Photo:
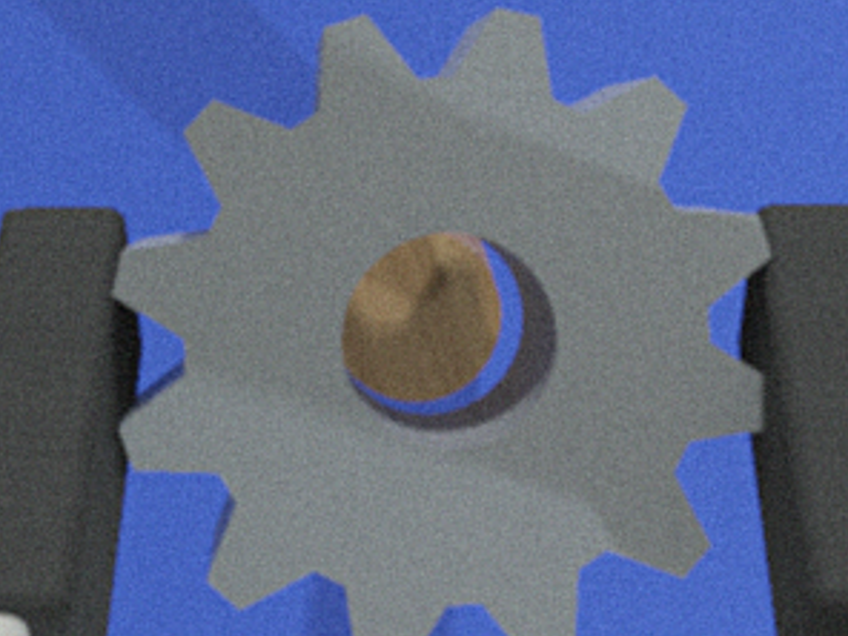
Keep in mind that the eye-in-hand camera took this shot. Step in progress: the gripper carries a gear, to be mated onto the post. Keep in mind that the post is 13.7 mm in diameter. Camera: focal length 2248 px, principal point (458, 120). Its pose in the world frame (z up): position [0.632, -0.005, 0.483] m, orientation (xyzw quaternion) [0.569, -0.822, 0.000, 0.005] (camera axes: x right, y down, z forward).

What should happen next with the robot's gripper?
Swing the gear's rear end 4 deg left, pivoting on its leading end. Move the gear 1 mm left and 1 mm down in the image. Then slide it straight on.
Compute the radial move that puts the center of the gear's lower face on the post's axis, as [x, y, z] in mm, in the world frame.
[-0.6, 1.3, 0.0]
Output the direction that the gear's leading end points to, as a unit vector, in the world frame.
[0.00, 0.08, -1.00]
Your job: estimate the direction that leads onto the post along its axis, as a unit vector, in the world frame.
[0.00, 0.00, -1.00]
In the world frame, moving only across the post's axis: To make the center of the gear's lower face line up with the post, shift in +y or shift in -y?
+y
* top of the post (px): (415, 316)
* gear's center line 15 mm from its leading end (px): (443, 334)
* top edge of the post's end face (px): (415, 229)
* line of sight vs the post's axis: 5 deg
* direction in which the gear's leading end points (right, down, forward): [-0.08, 0.02, 1.00]
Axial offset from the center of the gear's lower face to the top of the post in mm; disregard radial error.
Can't tell exactly when looking along the axis: roughly 10 to 29 mm. A side view would help.
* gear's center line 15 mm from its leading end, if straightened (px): (426, 339)
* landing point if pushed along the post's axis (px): (428, 303)
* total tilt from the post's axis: 5 deg
